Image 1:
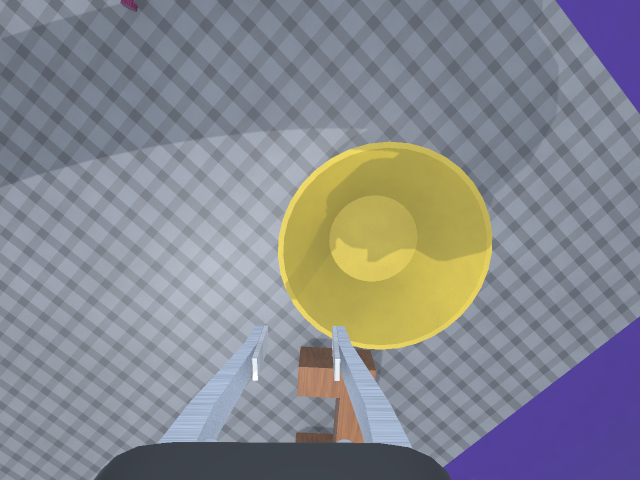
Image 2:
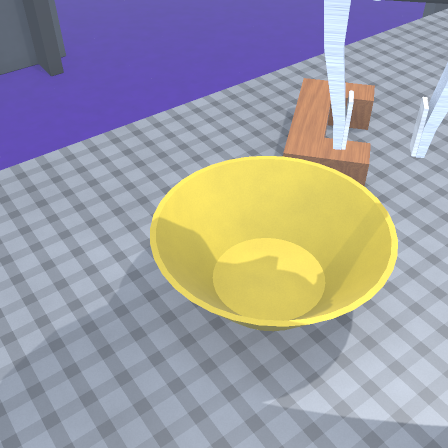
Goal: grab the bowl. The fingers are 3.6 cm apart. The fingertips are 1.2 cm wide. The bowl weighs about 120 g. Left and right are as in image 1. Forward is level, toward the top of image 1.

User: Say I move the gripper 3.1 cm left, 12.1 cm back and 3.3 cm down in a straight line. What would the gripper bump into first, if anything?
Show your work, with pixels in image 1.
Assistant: Path of the gripper's tip: (300, 335) to (265, 455)
Height above the table: 8.1 cm to 4.8 cm
Nothing is in the way.
Answer: Nothing
